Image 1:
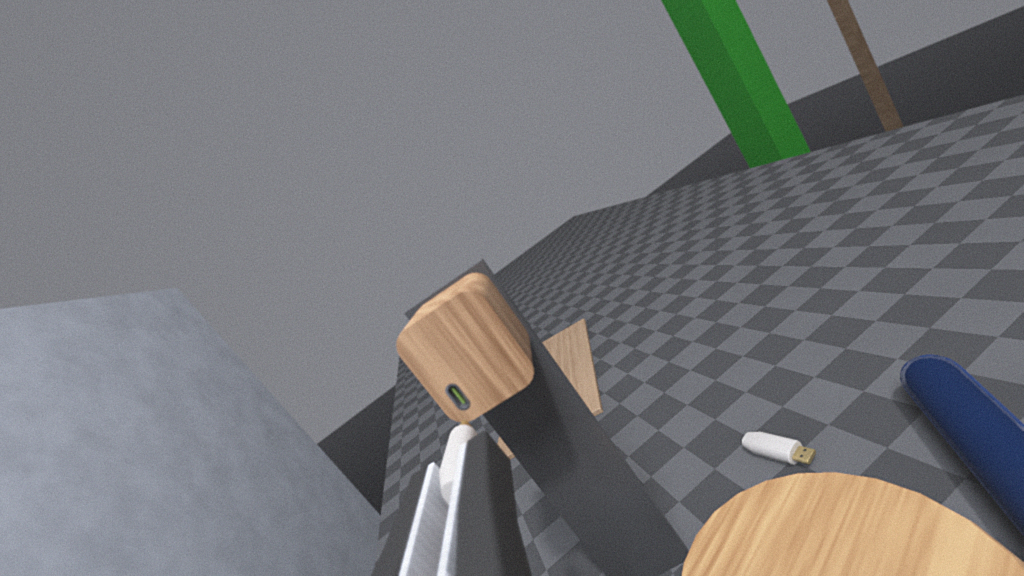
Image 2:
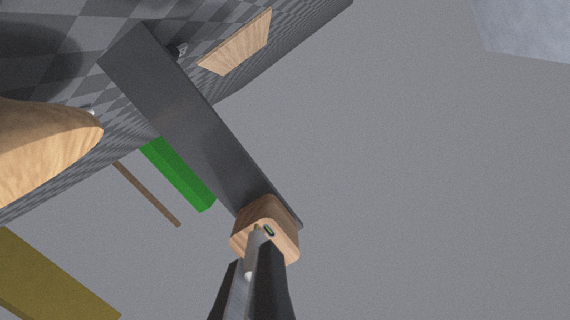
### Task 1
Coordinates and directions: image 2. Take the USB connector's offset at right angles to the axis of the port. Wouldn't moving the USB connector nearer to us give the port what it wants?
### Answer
No

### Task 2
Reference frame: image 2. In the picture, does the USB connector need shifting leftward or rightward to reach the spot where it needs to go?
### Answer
It needs shifting rightward.

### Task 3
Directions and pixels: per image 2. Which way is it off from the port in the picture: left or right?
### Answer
Left

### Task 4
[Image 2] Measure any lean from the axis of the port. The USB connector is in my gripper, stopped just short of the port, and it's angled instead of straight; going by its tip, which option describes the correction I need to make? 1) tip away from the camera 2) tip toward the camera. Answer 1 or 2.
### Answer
1

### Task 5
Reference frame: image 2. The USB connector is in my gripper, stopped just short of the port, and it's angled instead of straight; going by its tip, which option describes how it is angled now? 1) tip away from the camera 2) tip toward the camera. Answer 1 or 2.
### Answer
2
